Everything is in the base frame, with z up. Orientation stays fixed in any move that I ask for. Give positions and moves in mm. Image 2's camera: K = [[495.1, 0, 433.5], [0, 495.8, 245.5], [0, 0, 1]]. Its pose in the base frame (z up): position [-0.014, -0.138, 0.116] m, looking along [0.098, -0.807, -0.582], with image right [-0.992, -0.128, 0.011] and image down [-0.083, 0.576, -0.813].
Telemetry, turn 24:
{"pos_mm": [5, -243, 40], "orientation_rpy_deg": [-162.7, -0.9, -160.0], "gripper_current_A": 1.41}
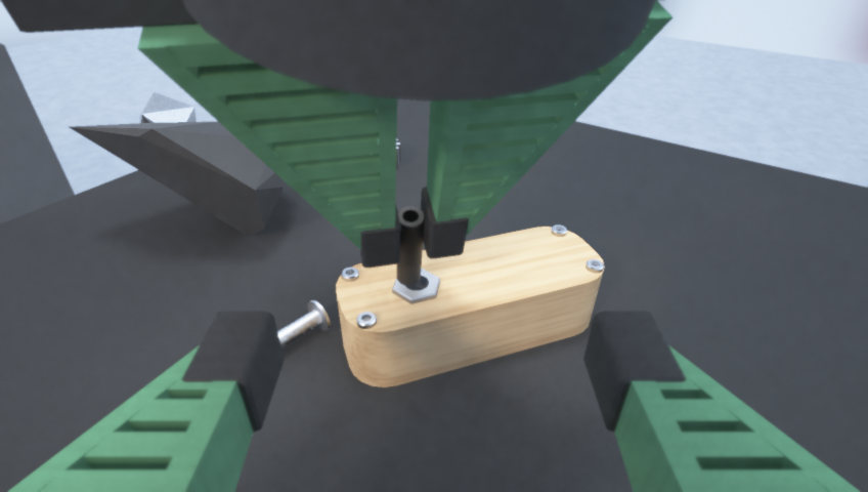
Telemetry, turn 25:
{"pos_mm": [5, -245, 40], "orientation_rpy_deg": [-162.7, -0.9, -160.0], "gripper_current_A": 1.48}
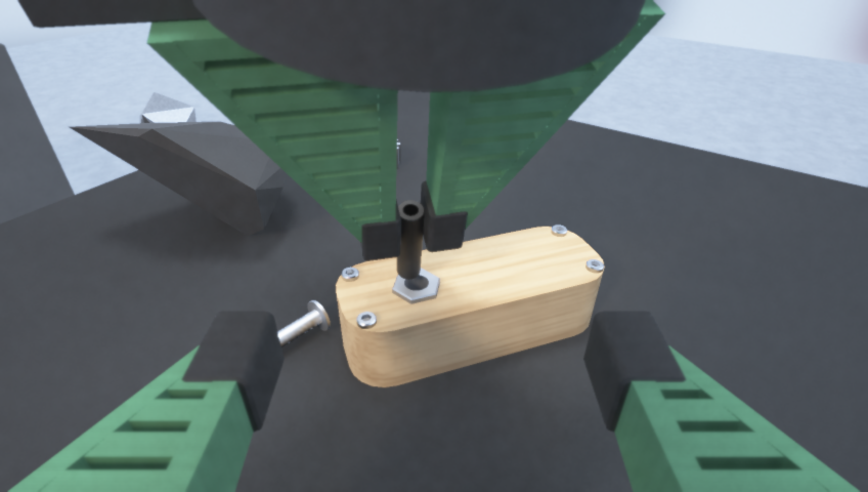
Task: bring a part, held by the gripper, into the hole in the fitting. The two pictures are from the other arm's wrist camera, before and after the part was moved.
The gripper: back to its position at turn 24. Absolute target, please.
[5, -243, 40]
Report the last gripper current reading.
1.48 A
